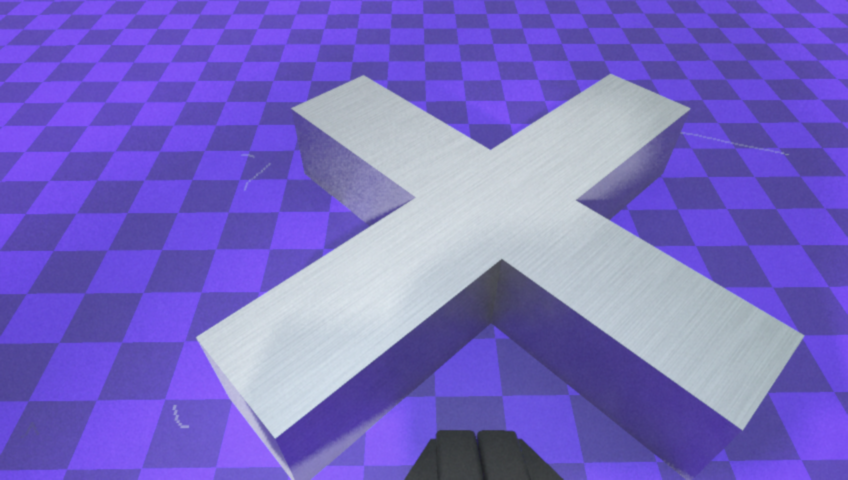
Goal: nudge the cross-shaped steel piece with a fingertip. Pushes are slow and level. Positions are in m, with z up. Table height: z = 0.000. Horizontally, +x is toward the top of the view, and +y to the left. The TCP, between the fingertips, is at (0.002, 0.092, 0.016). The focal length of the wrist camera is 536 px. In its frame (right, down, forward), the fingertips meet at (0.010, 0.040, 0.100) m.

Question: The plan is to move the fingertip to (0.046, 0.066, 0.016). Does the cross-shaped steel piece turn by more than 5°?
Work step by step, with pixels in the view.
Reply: The push goes from (475, 452) to (573, 272).
In the view, it goes mostly up.
The center of mass is at (490, 234). Projected to the push's height, it's at (491, 226).
The push's line passes right of the center of mass.
Pushing up, right of the center of mass, turns it counterclockwise.
Answer: Yes.

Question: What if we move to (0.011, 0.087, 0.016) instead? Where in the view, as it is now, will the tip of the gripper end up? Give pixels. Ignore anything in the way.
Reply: (498, 407)
